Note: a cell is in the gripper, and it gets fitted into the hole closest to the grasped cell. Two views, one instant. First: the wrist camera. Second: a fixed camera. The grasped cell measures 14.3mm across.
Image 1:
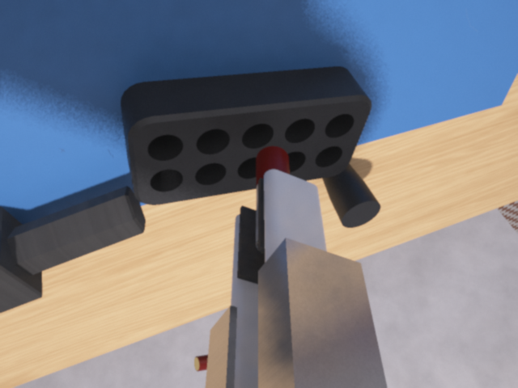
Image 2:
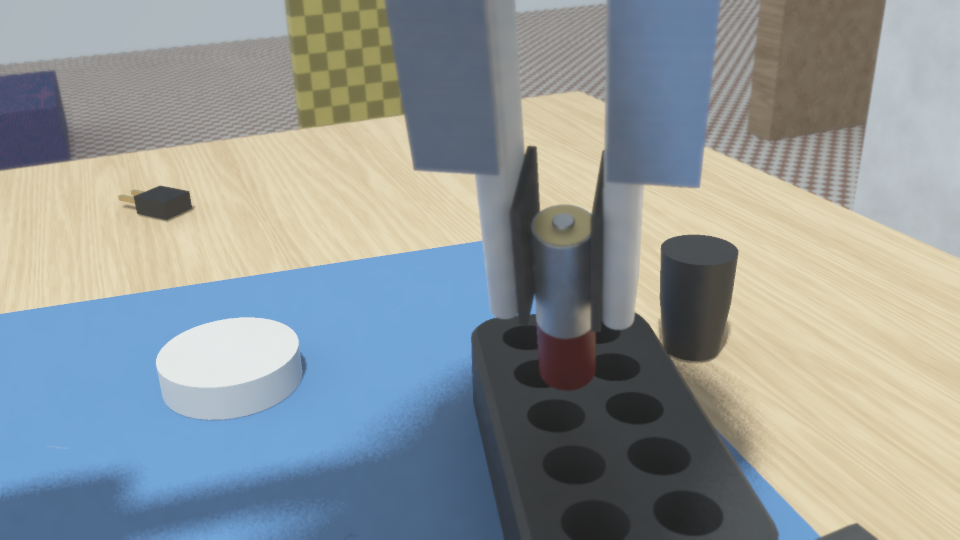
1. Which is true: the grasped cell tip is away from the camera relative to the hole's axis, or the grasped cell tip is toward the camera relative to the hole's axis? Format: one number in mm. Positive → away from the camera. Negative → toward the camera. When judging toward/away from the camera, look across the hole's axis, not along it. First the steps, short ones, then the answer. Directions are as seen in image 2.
Image 2: leading end at (567, 369), hole at (556, 415)
Image 1: leading end at (272, 158), hole at (257, 136)
Let g be the gap along the axis, d the offset away from image 2's camera, and s the offset to the right in image 2
s ≈ 2.7 mm
In image 2 it looks 11.7 mm out along the axis: 0.83 g + 0.56 d = 11.7
In image 1 it looks 1.7 mm across the axis (right is positive): 0.79 d - 0.62 s = 1.7
Solving: g = 11.2 mm, d = 4.3 mm
=> 4.3

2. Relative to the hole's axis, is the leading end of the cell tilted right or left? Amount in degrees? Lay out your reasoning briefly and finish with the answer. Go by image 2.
Leading end at (567, 369)
50 mm back along its center line: (563, 224)
If it were straight, that would be at (570, 184)
The difference has a component of 6.8 px left
At about 4.46 px/mm, that's 6.8 / 4.46 = 1.5 mm
Its back end leans asin(1.5 / 50) = 2° that way, so its leading end points right
=> right, 2°

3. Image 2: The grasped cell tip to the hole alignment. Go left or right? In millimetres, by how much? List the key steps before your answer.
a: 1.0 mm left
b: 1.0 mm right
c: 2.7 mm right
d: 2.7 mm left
Leading end at (567, 369), hole at (556, 415)
Gap along the axis ≈ 11.2 mm
Pushed straight in, it lands at (566, 406)
Its miss has a component of 10.5 px right
Scale that way ≈ 3.87 px/mm
Offset = 10.5 / 3.87 = 2.7 mm
=> d

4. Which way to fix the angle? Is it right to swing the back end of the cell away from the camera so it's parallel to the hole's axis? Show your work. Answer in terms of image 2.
If it were straight, the cell would be seen about 59° from end-on
It's seen about 39° from end-on
Its back end leans 59 - 39 = 20° toward the camera, so its leading end points away from the camera
=> yes
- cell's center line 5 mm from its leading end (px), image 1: (272, 165)
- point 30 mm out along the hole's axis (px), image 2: (557, 312)
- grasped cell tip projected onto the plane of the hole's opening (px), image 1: (264, 141)

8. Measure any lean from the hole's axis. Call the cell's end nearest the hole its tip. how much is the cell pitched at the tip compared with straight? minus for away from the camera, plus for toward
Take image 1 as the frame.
-14°

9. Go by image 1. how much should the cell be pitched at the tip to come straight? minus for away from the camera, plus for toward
+14°

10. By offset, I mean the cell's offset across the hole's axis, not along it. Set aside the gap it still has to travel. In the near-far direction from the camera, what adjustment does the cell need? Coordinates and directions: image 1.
Move it nearer the camera.

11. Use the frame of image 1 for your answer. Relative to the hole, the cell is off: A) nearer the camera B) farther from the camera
B
